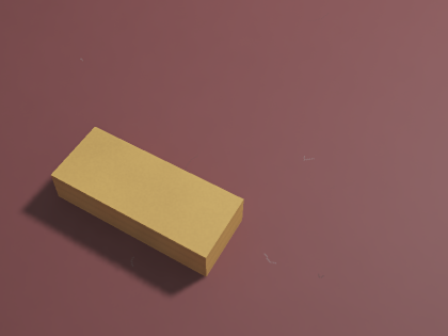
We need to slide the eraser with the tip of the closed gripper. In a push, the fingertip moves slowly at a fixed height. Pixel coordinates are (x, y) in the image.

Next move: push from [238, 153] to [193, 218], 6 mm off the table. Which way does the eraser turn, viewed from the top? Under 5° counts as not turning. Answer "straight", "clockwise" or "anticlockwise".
clockwise
